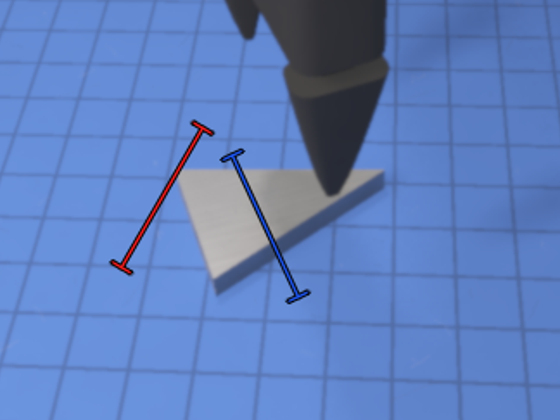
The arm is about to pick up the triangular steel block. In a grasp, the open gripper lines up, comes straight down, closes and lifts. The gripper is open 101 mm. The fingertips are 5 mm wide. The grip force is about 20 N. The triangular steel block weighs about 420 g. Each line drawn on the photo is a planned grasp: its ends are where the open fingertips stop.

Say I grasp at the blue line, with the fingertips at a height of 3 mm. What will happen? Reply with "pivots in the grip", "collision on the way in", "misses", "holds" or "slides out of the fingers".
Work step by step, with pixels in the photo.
Open fingertips: (232, 155) and (298, 296)
Way in: clear.
The fingers overlap it by 11 mm from their tips.
Width at the pads: 52 mm
Once gripped, the pads press on it about 20° from head-on.
Weight: about 420 g
Center of mass: (259, 213), 2 mm horizontally from the middle of where it's gripped
The pads can hold that.
Answer: holds
